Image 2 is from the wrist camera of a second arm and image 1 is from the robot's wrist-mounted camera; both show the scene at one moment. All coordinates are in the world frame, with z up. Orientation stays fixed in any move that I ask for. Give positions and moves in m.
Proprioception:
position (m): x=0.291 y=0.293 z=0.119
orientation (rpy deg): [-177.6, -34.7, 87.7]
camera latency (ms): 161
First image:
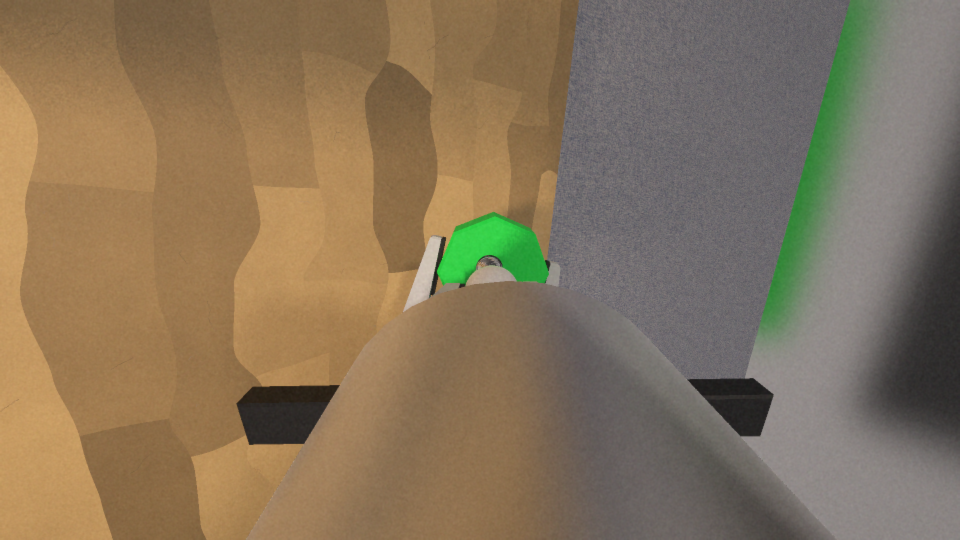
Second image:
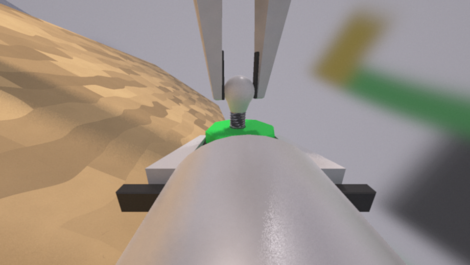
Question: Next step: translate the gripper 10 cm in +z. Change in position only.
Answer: x=0.000 y=0.000 z=0.100
